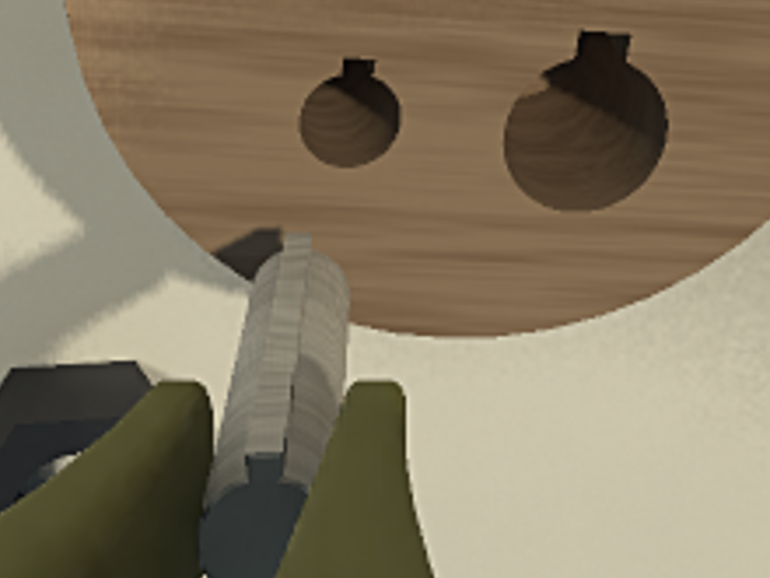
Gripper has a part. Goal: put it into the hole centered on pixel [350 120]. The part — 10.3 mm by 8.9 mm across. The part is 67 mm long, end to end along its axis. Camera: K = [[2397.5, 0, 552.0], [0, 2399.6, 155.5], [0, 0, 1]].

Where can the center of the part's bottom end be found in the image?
(300, 295)

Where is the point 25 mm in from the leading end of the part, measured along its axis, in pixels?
(290, 368)

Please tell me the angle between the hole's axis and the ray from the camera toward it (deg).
25.4°

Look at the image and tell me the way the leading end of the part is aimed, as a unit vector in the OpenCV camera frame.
[-0.07, -0.18, 0.98]

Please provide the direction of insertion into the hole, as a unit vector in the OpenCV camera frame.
[-0.24, -0.41, 0.88]

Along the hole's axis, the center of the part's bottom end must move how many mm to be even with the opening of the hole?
10 mm

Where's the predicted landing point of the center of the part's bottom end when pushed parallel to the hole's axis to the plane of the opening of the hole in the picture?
(283, 244)

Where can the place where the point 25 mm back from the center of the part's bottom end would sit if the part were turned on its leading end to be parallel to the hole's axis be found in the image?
(347, 436)

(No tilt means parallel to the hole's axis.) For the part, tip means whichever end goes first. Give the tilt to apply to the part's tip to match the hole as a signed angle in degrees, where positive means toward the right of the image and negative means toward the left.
-5.1°

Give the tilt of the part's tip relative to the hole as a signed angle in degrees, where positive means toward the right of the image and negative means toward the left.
+5.1°

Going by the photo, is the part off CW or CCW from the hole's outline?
It's off 8.1° CCW.

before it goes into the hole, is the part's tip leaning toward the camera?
no

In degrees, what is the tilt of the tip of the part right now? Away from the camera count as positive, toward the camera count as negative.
+16.9°

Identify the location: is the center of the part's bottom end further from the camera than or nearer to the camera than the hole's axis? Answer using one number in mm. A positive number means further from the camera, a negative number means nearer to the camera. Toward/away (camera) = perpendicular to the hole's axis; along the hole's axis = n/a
10

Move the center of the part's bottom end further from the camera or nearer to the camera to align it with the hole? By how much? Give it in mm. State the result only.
Nearer, 10 mm
